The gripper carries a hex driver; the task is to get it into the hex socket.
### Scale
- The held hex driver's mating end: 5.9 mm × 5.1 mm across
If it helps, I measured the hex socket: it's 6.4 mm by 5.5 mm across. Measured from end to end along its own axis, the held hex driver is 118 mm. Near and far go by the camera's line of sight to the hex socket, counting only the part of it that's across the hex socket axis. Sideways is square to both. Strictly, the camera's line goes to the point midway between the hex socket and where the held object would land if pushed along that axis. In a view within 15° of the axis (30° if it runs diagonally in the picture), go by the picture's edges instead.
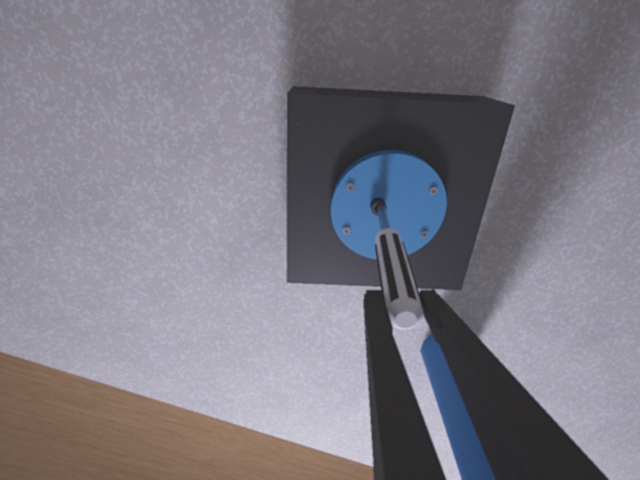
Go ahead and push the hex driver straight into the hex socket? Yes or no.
No. Tilt the hex driver's tail end 3° right and 3° to the far side, pivoting on its tip. Turn it 3° clockwise, as seen from its tail end. Move the hex driver 1.2 mm left. Then push it straight in.

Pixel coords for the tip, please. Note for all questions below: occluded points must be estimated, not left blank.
(381, 208)

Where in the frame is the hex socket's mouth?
(379, 208)

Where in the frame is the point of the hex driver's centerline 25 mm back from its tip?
(384, 223)

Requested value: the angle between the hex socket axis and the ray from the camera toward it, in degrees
25

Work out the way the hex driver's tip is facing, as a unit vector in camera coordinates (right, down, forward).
[0.07, -0.44, 0.89]

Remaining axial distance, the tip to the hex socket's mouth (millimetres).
0.3 mm

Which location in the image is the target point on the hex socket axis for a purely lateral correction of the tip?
(379, 208)

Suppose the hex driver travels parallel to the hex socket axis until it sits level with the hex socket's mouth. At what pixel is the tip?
(381, 208)
